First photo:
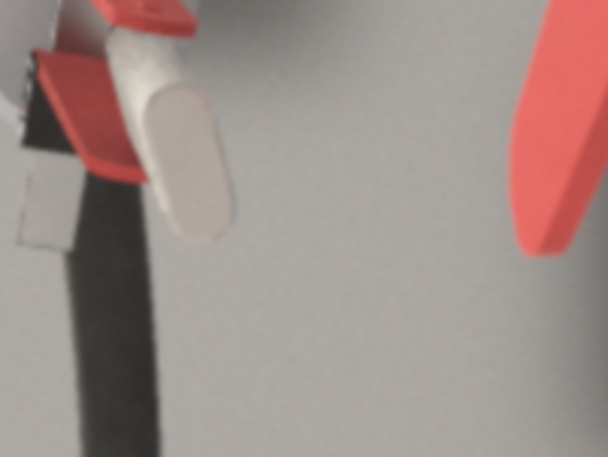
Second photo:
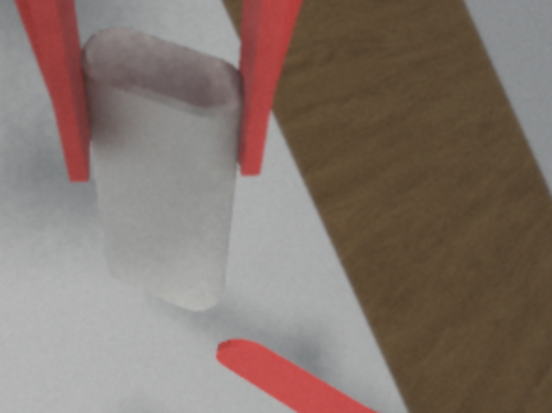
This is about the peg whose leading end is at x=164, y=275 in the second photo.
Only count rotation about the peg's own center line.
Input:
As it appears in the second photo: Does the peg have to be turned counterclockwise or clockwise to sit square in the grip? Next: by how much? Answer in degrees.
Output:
26° counterclockwise

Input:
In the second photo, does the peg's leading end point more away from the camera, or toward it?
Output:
Away

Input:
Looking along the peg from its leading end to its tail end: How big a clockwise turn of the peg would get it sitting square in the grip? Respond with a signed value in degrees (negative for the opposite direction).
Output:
26

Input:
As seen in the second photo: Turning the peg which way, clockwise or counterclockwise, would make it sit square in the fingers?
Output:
Counterclockwise

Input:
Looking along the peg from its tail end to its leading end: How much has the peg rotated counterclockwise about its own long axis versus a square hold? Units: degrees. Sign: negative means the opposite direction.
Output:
-26
